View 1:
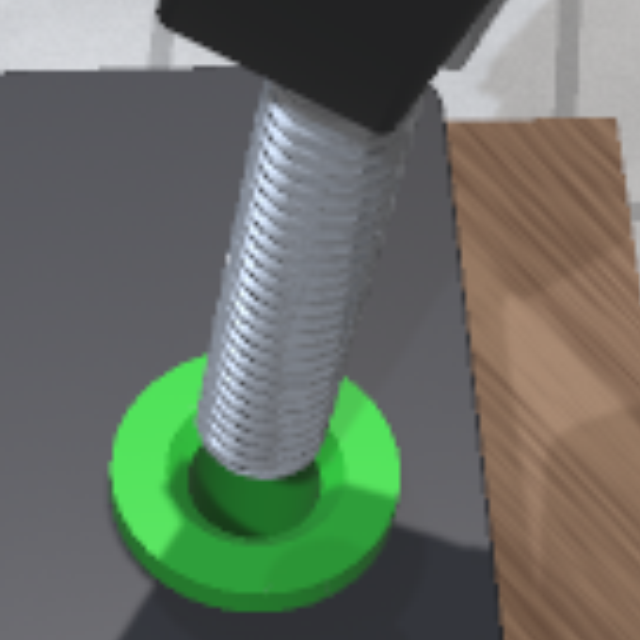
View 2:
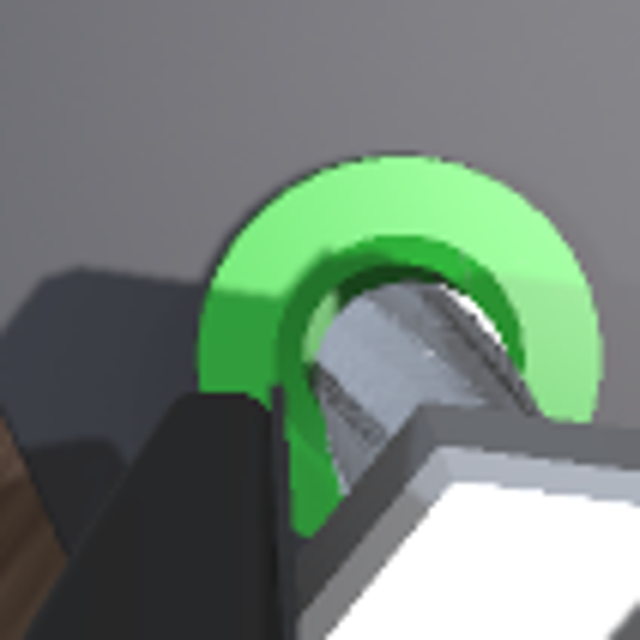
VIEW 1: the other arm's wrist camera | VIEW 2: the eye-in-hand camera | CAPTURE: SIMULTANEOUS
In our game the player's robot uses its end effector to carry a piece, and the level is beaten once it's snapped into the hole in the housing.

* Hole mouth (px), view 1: (255, 468)
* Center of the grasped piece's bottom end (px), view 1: (260, 424)
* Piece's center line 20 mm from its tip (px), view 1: (292, 295)
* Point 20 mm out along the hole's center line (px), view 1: (270, 339)
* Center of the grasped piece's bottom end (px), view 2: (408, 371)
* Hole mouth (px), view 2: (399, 359)
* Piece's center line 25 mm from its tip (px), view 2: (441, 454)
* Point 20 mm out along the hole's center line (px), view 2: (425, 395)
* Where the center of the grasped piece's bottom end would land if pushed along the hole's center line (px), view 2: (399, 359)
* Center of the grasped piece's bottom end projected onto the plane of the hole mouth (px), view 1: (255, 468)

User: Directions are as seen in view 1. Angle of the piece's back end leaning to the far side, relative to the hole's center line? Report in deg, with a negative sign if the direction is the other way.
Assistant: -1

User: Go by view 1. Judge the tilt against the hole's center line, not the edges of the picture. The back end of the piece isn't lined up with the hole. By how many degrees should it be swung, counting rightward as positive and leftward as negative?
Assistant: -4°

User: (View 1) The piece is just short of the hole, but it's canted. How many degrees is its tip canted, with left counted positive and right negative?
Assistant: +4°
